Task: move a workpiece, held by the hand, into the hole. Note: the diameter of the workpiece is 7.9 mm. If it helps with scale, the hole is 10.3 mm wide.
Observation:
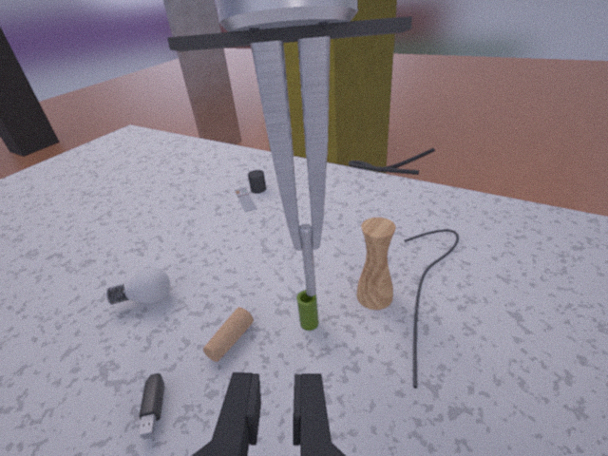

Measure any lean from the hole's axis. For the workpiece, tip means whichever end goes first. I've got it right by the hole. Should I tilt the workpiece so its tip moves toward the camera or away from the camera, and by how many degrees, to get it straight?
Tip toward the camera, 10°
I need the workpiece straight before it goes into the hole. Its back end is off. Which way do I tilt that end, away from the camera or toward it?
Away from the camera.
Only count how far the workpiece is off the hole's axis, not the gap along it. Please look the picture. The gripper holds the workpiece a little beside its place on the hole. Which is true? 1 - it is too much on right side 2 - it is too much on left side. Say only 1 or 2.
1
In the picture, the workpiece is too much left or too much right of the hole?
Too much right
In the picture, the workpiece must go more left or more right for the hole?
More left
